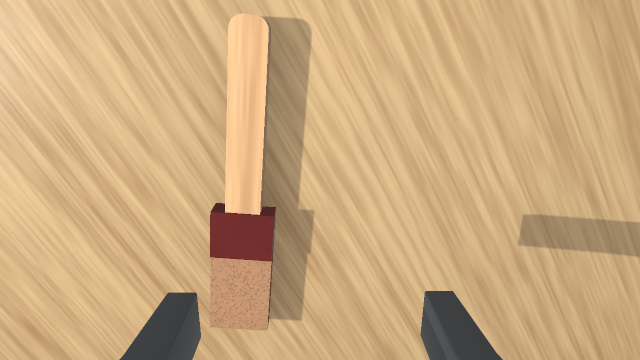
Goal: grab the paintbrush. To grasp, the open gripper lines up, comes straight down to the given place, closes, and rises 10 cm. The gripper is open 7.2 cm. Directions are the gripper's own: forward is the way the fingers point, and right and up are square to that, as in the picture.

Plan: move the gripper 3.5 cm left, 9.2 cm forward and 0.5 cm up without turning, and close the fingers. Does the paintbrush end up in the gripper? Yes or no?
Yes

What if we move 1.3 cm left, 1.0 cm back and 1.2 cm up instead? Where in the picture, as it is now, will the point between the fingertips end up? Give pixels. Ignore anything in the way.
[267, 300]

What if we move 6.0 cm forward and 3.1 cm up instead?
[311, 170]

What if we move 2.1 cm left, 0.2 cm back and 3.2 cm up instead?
[238, 226]

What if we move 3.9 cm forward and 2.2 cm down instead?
[311, 301]

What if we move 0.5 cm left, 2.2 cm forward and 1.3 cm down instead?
[299, 306]

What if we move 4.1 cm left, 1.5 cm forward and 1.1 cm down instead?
[199, 314]
